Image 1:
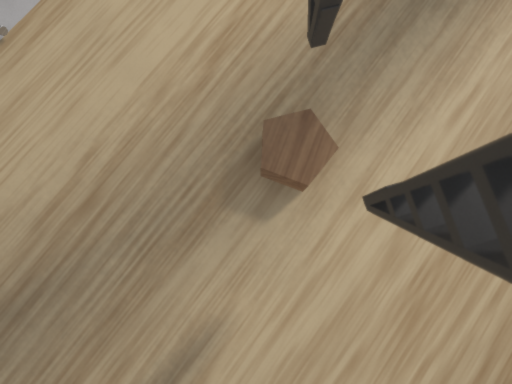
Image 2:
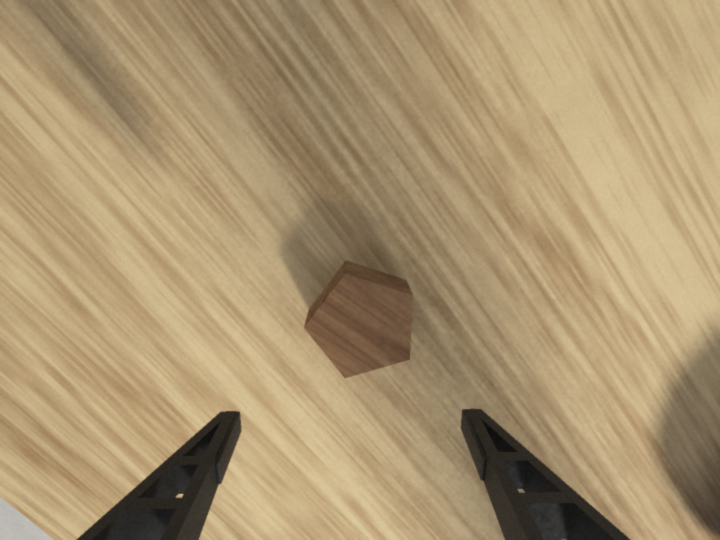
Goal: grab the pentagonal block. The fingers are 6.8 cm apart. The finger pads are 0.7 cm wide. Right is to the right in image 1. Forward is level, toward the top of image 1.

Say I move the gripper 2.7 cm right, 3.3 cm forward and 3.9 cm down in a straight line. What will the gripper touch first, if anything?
Nothing
